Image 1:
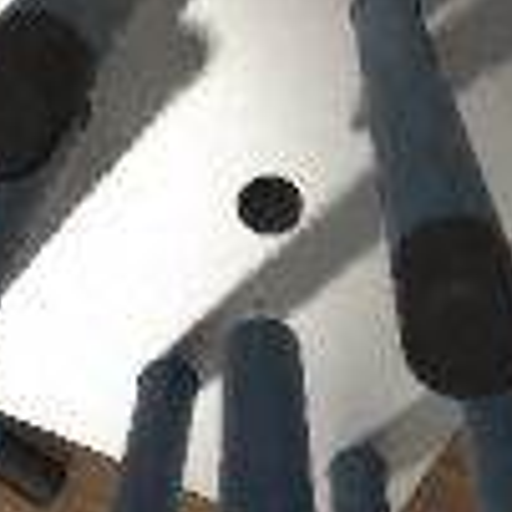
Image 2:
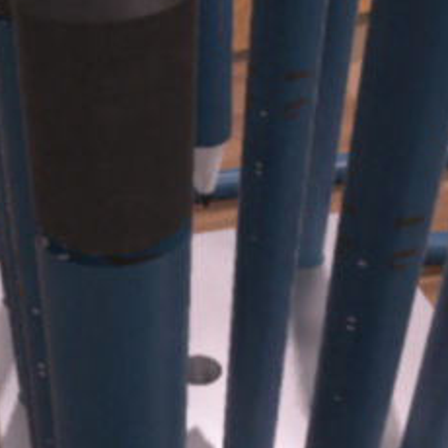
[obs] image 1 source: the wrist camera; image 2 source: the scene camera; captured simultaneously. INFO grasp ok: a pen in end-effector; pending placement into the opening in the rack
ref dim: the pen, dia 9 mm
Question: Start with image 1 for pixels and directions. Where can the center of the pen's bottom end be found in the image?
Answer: (260, 304)

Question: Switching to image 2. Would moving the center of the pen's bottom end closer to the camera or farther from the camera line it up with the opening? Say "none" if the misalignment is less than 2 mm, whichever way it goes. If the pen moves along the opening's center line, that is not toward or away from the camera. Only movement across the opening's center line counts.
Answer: none

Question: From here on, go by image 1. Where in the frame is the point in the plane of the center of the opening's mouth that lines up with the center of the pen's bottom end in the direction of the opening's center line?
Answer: (267, 205)

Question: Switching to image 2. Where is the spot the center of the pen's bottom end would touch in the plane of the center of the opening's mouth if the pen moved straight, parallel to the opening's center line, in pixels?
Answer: (199, 369)

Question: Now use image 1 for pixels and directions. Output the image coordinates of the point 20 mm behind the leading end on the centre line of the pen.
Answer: (262, 373)

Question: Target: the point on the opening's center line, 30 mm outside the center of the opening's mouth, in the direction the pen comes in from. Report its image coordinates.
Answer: (264, 276)

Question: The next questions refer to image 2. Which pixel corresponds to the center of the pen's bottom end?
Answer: (206, 206)

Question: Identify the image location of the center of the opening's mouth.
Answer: (198, 370)

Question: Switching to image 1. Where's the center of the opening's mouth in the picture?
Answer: (269, 205)

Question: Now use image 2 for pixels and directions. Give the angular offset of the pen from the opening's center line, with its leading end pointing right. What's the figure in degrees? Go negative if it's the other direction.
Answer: 2

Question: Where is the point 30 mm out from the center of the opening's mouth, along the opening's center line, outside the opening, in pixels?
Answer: (203, 251)

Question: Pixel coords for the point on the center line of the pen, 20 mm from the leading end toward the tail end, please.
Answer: (205, 104)

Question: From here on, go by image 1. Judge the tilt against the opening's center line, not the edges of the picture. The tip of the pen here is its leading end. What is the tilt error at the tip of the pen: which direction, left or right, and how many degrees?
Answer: Left, 2°

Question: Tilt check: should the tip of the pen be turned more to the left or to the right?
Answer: right
